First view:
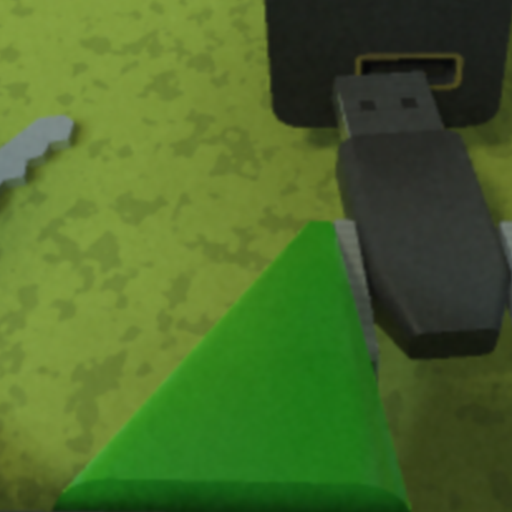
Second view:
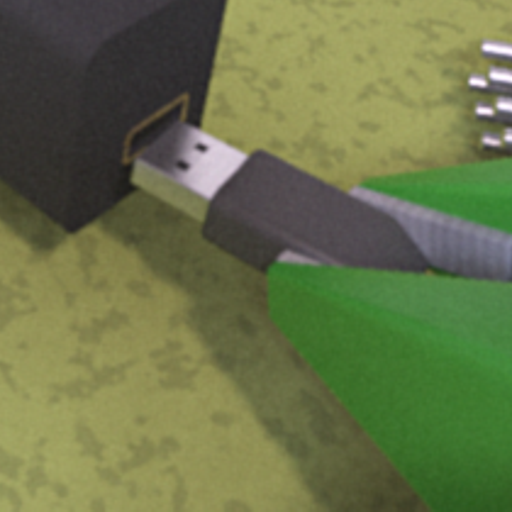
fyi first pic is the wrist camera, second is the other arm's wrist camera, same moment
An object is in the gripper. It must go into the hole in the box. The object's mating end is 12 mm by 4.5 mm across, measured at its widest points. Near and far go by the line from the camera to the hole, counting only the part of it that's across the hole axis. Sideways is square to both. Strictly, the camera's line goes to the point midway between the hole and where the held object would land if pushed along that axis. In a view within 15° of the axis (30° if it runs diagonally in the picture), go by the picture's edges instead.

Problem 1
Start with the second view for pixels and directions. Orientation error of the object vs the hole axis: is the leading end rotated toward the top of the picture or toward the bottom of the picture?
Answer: Down

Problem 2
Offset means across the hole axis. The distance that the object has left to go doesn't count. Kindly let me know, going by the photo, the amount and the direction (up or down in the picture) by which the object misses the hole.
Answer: Down, 2.7 mm

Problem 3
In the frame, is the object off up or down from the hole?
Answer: down

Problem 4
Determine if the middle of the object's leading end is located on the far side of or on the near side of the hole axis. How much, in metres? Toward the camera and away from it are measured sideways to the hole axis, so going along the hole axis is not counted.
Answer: Near side, 0.0034 m

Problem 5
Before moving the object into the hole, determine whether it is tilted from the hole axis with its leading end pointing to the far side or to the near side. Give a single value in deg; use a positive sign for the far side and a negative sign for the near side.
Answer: -6

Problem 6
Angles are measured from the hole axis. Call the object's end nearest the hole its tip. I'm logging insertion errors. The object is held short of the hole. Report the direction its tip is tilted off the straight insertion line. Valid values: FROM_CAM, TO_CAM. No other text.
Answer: TO_CAM

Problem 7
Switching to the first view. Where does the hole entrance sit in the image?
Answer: (408, 71)

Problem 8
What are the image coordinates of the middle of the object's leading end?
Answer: (377, 84)

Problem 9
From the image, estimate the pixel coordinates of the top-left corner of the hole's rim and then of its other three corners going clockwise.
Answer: (360, 58), (457, 57), (454, 84), (360, 85)

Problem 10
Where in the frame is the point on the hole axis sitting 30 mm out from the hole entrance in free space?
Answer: (431, 262)

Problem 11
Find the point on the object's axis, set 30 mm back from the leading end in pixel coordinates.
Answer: (434, 280)

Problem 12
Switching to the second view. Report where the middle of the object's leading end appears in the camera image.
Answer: (154, 149)

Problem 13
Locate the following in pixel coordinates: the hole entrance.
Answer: (156, 128)

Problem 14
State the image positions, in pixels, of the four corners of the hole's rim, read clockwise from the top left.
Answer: (130, 134), (185, 97), (180, 122), (125, 160)

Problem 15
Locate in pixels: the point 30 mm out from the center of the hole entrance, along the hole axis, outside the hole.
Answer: (335, 250)

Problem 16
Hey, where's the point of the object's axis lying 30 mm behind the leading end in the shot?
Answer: (355, 260)

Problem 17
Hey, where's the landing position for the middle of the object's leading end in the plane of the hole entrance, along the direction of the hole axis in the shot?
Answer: (138, 138)

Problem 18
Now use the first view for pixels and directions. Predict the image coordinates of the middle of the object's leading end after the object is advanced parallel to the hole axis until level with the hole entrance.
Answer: (376, 68)

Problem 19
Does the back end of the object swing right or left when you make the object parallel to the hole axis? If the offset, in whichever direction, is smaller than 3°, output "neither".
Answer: Left

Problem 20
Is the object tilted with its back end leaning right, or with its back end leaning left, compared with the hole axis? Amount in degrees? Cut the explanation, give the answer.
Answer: Right, 8°
